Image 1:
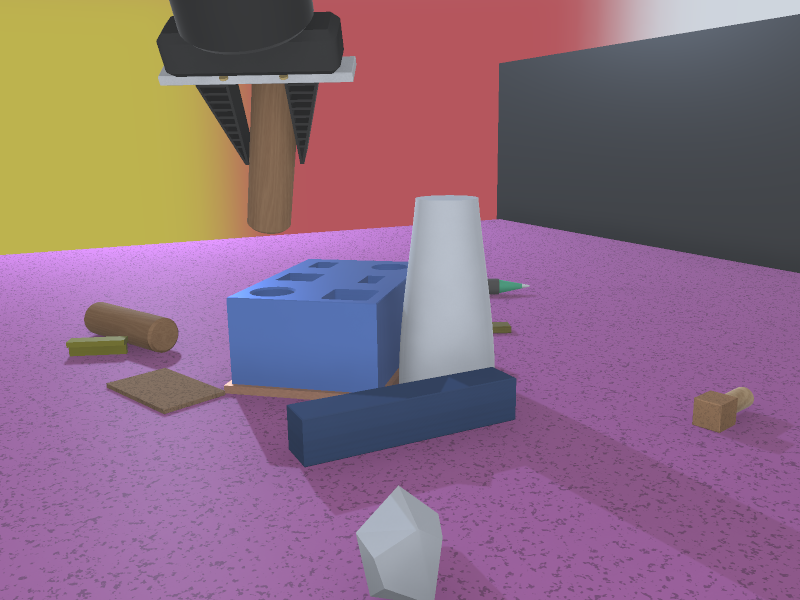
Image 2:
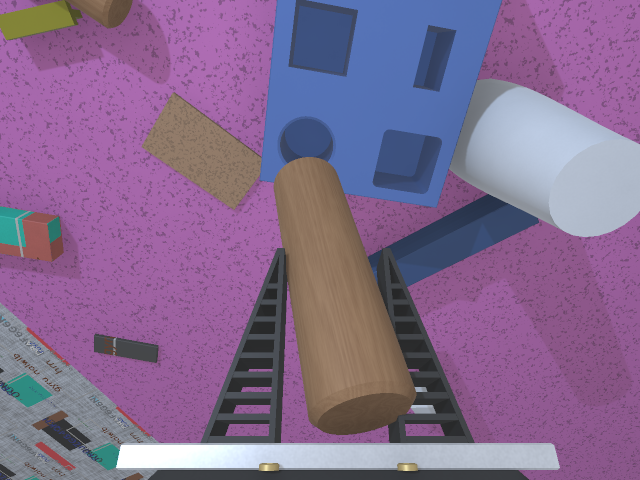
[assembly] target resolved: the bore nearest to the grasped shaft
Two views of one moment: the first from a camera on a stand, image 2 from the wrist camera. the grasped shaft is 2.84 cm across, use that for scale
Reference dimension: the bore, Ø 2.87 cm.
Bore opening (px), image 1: (273, 291)
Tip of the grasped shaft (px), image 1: (268, 225)
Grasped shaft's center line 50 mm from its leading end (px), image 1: (272, 153)
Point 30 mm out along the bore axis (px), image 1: (270, 247)
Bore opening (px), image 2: (306, 146)
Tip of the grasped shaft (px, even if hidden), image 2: (305, 182)
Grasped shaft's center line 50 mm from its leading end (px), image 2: (327, 267)
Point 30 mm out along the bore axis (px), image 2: (304, 161)
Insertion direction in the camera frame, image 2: [0.00, -0.44, 0.90]
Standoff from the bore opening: 45.8 mm
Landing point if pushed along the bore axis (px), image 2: (308, 156)
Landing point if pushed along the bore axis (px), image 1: (272, 293)
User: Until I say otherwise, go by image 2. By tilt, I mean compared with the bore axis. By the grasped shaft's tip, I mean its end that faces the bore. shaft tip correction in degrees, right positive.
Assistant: 10
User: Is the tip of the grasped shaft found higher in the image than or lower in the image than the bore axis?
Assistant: Lower
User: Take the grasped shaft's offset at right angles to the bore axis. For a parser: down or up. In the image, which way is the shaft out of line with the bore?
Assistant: down
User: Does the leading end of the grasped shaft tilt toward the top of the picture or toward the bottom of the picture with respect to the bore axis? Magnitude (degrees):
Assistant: Up, 18°
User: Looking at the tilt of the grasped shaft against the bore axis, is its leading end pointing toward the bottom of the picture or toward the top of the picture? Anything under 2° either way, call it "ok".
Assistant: Up
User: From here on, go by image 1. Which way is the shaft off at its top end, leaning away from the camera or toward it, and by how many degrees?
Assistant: Toward the camera, 20°
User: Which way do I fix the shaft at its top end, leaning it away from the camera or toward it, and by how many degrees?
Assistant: Away from the camera, 20°
